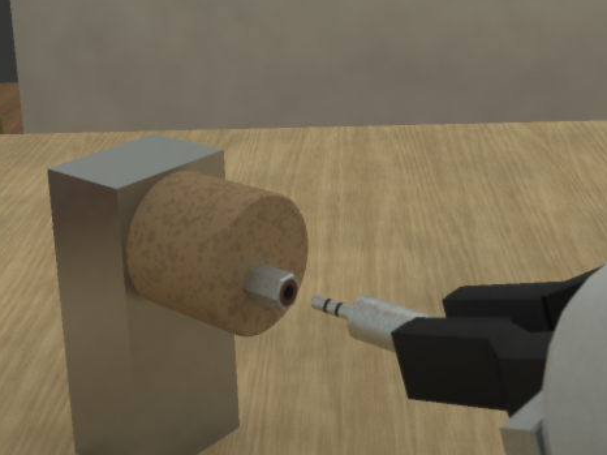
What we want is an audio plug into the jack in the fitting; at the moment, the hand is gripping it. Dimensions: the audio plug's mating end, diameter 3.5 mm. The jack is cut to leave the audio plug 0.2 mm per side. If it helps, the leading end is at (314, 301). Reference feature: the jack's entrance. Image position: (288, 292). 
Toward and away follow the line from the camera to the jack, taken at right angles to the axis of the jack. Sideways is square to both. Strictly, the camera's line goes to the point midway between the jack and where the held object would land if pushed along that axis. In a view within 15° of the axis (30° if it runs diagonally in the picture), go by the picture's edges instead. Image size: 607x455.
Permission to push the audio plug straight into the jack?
Yes. It's lined up and straight, so guide it straight in.
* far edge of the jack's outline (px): (292, 294)
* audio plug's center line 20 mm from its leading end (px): (381, 323)
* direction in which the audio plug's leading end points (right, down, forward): [-0.73, -0.12, 0.67]
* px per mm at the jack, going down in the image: 4.1
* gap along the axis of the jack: 8 mm
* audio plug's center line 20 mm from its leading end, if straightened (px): (381, 323)
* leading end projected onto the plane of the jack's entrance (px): (288, 292)
